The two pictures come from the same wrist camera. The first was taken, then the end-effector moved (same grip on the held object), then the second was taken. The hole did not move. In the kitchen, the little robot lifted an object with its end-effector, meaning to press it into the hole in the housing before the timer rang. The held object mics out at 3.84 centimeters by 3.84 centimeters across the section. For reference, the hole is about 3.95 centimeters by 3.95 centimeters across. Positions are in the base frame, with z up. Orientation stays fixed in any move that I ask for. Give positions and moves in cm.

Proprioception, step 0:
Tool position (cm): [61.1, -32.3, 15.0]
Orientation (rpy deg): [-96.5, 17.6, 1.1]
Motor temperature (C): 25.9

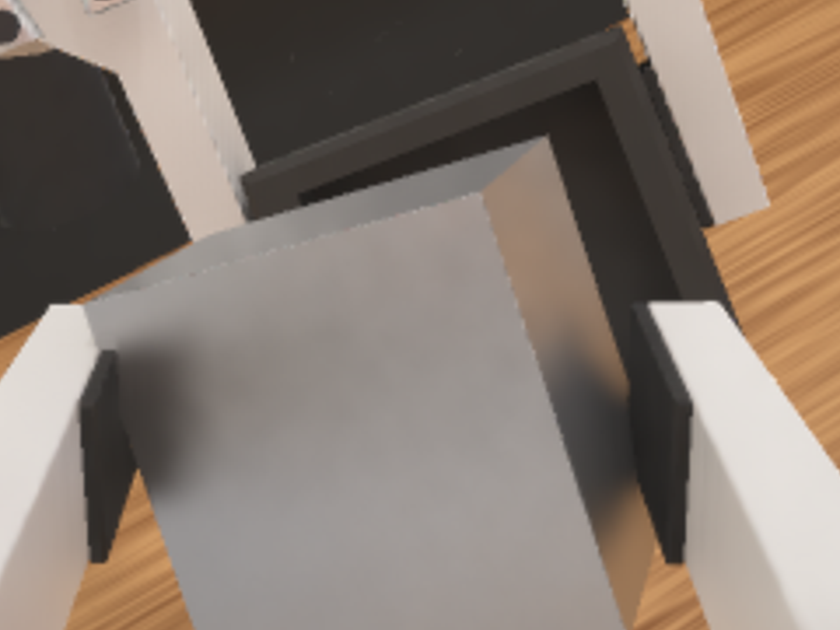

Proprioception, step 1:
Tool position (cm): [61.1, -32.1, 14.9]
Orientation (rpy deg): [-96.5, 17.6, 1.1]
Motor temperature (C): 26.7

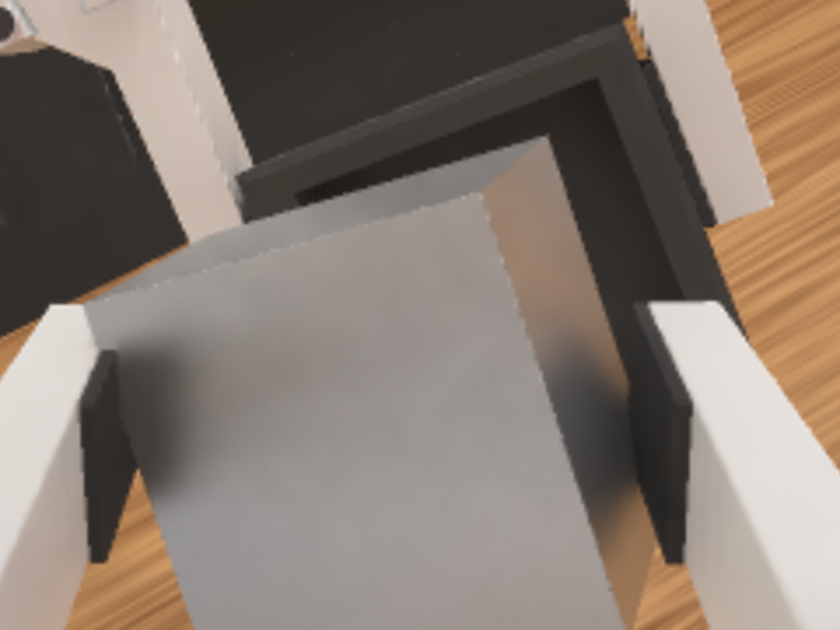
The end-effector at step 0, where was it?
[61.1, -32.3, 15.0]
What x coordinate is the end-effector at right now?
61.1
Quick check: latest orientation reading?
[-96.5, 17.6, 1.1]
